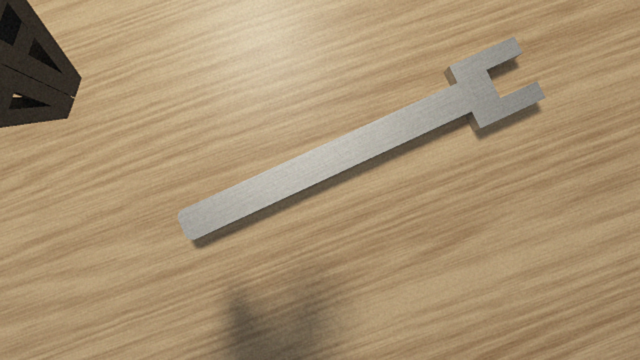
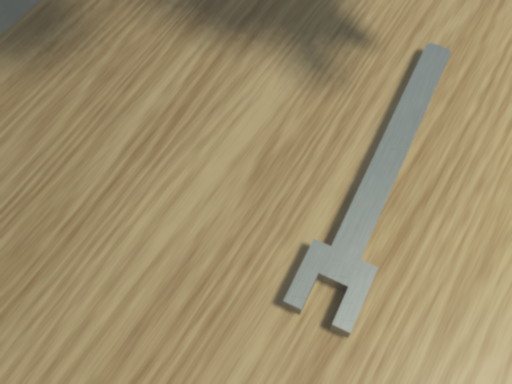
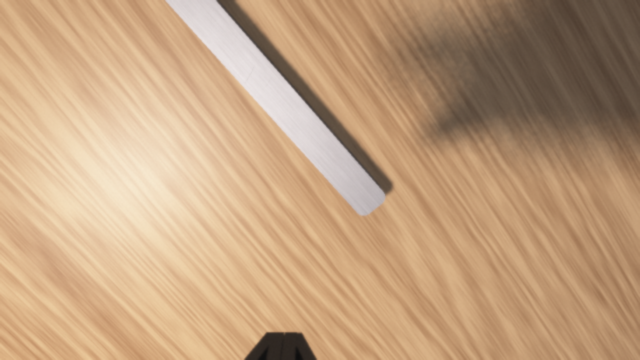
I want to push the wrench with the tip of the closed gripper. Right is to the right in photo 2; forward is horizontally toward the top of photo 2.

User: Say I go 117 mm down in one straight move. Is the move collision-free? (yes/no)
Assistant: no
